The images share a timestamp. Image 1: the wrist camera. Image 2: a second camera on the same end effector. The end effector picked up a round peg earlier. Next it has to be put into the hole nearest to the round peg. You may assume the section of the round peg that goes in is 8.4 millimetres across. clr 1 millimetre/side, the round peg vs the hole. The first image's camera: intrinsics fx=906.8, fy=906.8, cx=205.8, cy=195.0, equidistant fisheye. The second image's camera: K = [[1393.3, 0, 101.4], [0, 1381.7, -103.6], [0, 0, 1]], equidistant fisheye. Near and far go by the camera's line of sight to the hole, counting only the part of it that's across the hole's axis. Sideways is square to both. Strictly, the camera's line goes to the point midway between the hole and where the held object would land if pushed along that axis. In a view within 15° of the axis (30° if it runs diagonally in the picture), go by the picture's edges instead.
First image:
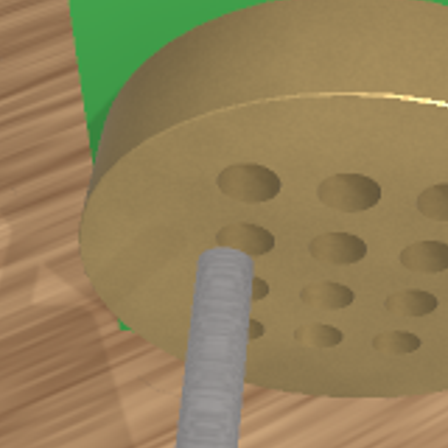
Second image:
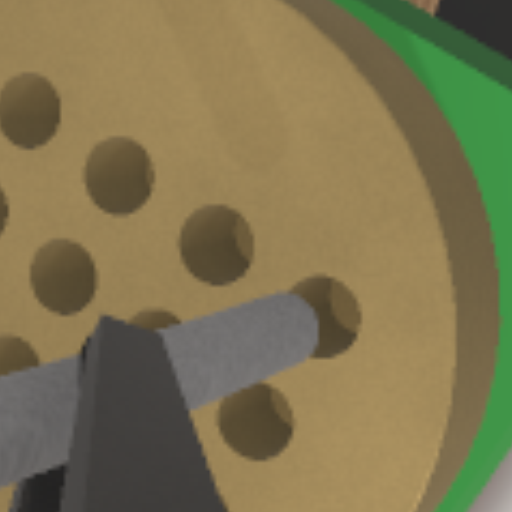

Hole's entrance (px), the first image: (248, 183)
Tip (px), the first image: (225, 262)
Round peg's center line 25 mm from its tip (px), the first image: (209, 418)
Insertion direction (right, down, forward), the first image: [0.12, -0.79, 0.60]
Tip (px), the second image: (284, 329)
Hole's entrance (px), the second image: (320, 317)
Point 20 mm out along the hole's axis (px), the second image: (253, 344)
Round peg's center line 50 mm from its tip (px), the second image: (20, 424)
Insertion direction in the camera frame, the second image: [0.50, 0.12, 0.86]
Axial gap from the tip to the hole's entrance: 16.1 mm
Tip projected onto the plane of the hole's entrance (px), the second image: (335, 308)
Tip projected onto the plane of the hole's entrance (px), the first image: (236, 178)
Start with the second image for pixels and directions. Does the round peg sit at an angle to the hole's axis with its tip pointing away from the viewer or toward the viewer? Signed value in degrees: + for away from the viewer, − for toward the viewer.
-1.8
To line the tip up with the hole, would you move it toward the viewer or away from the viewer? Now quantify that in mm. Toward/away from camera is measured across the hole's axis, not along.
Away, 2.2 mm
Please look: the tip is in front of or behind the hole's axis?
In front
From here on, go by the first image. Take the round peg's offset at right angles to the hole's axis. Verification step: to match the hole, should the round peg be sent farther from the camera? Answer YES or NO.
YES
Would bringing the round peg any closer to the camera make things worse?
Yes
